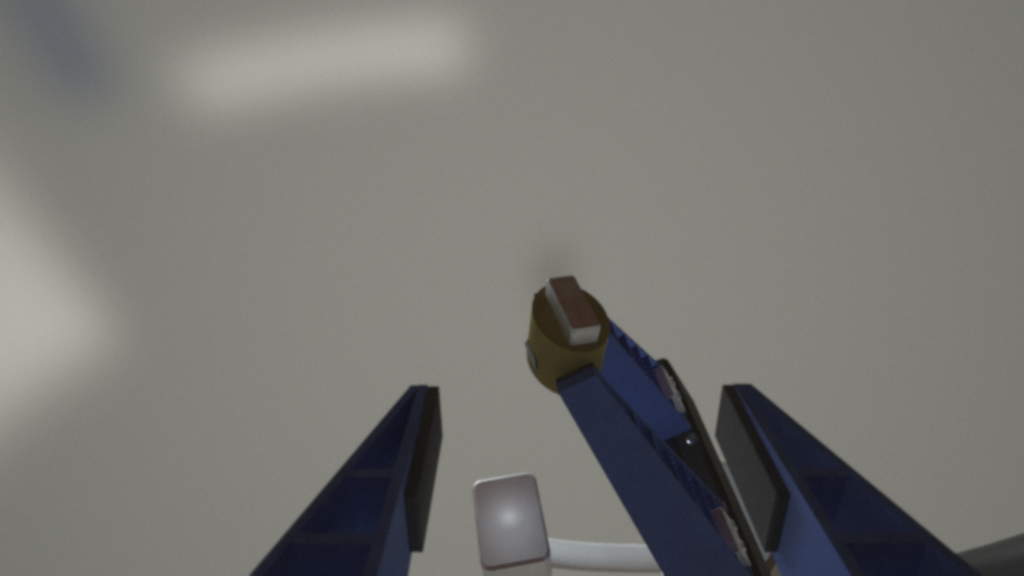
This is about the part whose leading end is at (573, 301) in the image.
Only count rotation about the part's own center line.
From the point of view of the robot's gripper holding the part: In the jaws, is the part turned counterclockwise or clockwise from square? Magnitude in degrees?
8 degrees clockwise
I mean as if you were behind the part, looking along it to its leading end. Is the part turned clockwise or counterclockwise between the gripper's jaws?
Clockwise
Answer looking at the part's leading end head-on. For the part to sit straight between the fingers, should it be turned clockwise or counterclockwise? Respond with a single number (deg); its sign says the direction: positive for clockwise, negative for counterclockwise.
8
